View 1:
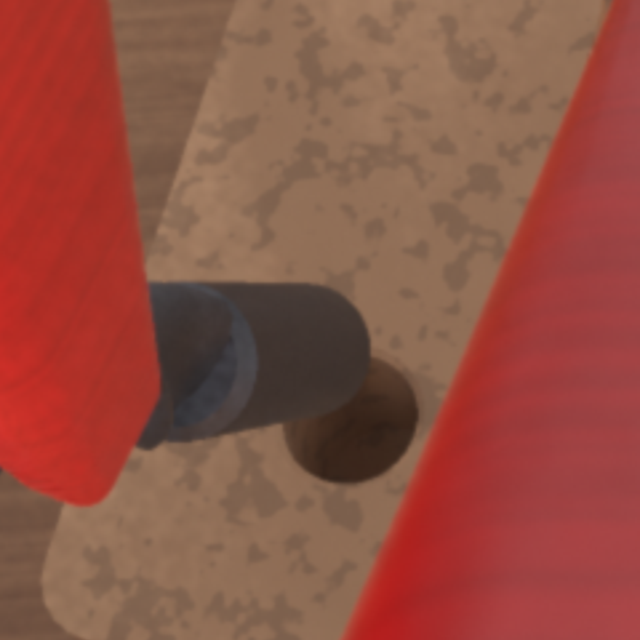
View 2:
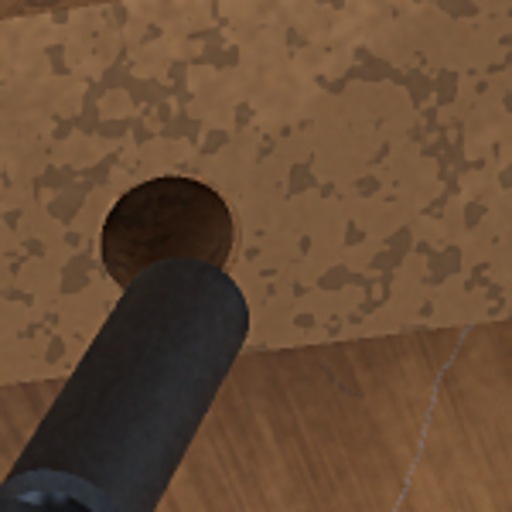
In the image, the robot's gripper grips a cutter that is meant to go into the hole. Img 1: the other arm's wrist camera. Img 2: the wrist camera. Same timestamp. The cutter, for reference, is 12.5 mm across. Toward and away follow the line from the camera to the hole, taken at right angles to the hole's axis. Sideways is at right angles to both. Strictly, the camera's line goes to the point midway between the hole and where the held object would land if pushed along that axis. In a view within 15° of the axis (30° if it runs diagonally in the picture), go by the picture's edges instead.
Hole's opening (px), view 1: (348, 416)
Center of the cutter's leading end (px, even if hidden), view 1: (309, 349)
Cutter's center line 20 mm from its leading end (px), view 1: (250, 355)
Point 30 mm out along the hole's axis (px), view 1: (284, 300)
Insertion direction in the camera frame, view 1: [0.12, 0.42, 0.90]
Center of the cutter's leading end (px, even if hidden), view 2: (188, 309)
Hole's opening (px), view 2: (167, 242)
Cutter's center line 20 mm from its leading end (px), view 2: (128, 413)
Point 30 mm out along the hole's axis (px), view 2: (206, 363)
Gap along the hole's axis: 18.2 mm
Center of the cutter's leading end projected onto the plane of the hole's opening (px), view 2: (166, 239)
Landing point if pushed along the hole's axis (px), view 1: (346, 416)

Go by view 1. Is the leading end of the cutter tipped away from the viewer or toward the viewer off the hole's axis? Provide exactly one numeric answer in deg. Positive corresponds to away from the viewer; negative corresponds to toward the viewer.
19
